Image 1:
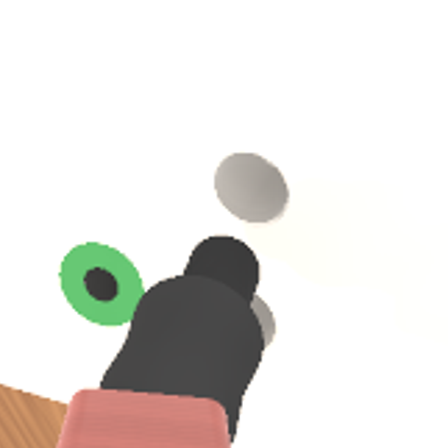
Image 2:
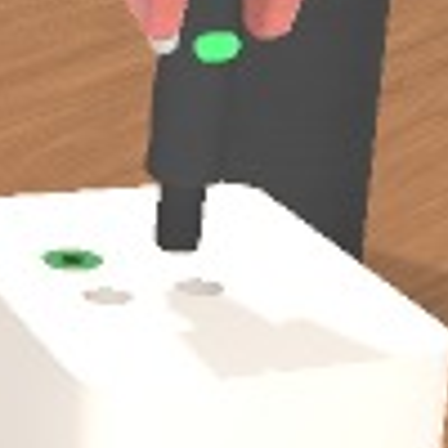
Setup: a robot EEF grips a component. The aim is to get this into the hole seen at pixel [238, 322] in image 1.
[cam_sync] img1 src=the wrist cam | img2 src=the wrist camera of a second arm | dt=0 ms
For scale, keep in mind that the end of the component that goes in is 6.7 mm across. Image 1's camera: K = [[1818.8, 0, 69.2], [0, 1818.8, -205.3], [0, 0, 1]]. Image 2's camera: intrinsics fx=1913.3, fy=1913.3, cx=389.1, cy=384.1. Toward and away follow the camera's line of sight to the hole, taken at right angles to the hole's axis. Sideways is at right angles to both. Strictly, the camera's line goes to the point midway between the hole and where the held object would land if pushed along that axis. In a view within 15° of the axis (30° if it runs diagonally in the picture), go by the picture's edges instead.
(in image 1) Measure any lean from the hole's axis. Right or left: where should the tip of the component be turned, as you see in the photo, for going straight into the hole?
right

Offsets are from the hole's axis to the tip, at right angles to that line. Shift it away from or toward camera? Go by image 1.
Away

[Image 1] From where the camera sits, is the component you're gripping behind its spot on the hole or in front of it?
In front
